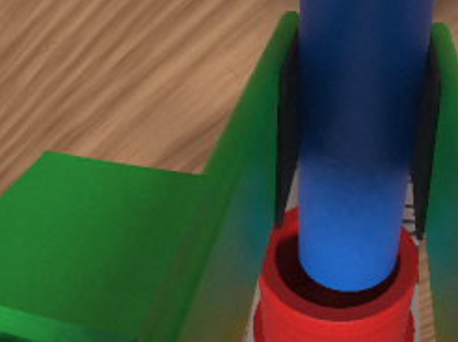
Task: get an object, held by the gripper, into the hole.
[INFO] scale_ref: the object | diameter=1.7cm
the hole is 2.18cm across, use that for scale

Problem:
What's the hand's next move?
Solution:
It's lined up and straight, so push it straight in.

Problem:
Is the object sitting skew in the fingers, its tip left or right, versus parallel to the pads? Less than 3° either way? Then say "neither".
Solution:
neither
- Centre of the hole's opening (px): [338, 256]
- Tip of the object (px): [347, 251]
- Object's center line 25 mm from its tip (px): [355, 152]
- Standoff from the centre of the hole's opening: 0.2 mm
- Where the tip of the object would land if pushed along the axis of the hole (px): [347, 252]
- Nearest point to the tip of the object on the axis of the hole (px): [338, 255]
